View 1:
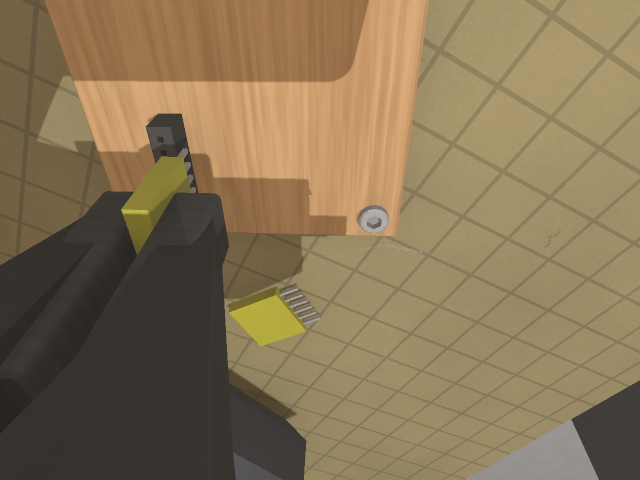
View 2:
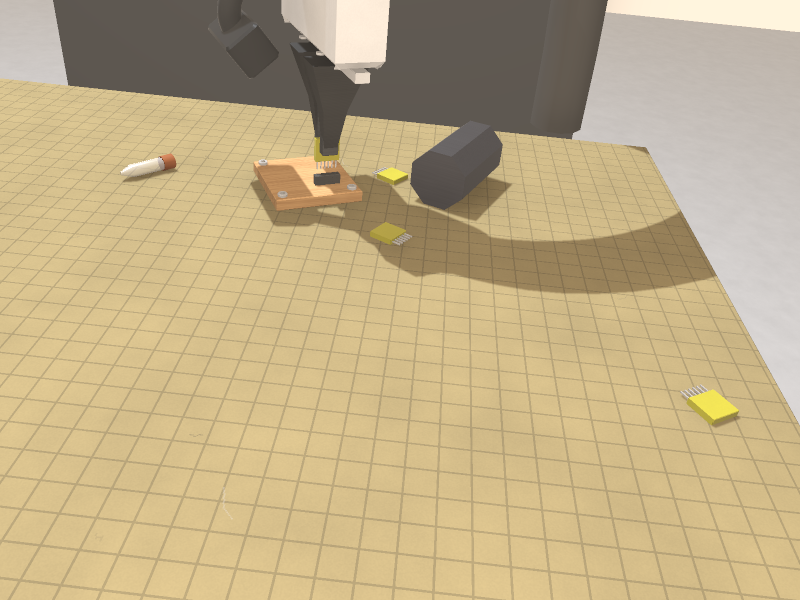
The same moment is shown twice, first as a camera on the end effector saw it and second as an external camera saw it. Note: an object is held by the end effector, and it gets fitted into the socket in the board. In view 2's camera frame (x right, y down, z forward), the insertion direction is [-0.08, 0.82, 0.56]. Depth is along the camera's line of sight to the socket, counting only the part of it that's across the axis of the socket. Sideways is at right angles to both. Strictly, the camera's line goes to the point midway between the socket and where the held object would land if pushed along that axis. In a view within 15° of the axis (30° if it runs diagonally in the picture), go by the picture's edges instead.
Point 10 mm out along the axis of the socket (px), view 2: (327, 159)
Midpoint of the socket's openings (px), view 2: (327, 173)
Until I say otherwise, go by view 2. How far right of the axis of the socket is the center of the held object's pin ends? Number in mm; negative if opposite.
-1
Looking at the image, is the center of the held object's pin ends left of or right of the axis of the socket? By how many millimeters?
Left, 1 mm
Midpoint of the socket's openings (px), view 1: (168, 172)
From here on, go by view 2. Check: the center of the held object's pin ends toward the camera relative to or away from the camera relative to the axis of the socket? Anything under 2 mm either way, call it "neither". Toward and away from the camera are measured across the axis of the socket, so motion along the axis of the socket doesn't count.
Away
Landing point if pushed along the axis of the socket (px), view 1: (195, 177)
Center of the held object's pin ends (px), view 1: (192, 182)
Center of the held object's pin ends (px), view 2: (326, 168)
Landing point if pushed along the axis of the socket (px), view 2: (326, 170)
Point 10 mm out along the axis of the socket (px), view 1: (148, 201)
